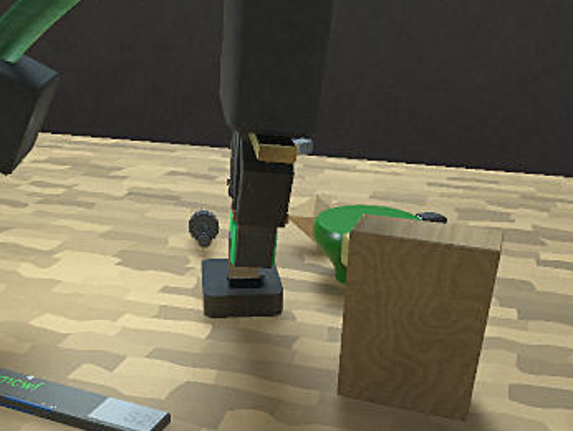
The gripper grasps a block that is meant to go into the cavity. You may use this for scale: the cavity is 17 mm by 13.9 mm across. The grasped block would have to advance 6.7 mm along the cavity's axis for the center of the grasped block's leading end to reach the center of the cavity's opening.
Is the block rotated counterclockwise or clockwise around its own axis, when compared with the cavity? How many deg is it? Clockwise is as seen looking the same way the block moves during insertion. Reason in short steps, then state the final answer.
Across its lower end, its midline runs from (229, 274) to (257, 273)
Matched to the cavity, that would run from (229, 274) to (257, 273)
So it's rolled about 0°
So: 0°
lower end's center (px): (243, 274)
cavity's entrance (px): (246, 281)
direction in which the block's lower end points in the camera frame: [-0.02, 0.86, 0.50]
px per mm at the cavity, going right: 2.0
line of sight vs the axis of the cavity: 67°
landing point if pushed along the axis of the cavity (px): (243, 286)
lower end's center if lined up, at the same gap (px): (246, 269)
